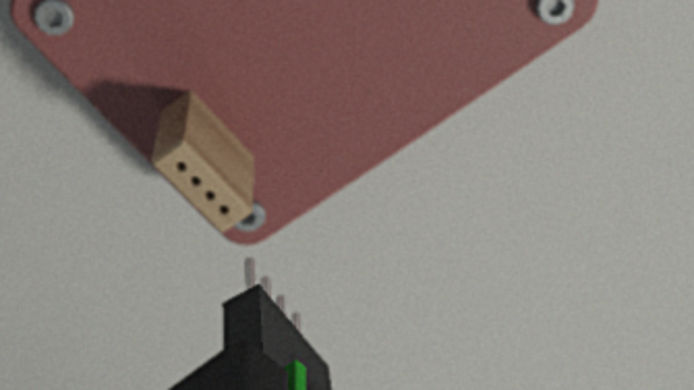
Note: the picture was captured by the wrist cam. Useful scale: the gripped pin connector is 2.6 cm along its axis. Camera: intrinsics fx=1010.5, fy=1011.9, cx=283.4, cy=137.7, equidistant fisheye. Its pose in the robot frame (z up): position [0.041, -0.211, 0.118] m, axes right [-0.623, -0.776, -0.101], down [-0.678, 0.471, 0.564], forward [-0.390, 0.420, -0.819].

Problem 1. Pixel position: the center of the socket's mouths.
(202, 188)
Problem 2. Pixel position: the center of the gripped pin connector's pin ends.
(273, 289)
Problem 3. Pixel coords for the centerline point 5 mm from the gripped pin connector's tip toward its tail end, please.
(276, 327)
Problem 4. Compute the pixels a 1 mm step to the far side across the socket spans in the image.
7.2
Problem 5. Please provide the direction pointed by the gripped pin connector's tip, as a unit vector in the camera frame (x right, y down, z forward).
[-0.06, -0.51, 0.86]
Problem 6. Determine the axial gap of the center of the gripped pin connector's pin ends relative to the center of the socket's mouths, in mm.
29 mm
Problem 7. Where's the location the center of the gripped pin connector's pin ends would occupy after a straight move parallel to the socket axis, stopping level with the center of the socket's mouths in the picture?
(273, 128)
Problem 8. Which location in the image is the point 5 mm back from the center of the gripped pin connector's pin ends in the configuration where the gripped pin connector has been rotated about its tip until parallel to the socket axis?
(273, 326)
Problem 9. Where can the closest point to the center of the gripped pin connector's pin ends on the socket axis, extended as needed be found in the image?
(183, 356)
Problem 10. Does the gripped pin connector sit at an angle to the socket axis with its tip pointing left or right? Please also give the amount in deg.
Left, 3.1°
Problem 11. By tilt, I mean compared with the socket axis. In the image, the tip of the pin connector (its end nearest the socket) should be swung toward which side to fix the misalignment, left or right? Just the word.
right
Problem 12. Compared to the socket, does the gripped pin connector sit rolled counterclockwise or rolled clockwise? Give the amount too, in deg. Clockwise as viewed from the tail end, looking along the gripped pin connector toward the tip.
Clockwise, 6.6°
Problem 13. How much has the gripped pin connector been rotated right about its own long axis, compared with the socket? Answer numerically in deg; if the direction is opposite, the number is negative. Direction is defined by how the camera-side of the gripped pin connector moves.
6.6
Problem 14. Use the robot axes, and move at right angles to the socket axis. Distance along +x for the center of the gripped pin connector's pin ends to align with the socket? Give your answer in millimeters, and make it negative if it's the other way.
-1
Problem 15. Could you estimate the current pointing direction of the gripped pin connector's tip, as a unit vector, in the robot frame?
[0.05, 0.17, -0.99]
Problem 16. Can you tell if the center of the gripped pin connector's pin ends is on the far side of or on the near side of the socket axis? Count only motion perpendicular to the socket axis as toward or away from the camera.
Near side
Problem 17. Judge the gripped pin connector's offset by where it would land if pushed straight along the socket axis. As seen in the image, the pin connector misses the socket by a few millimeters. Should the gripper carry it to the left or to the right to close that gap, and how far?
To the left, 8 mm
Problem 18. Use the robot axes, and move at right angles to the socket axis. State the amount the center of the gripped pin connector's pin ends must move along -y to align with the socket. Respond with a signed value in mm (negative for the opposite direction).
-11
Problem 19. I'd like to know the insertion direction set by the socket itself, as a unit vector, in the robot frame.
[0.00, 0.14, -0.99]
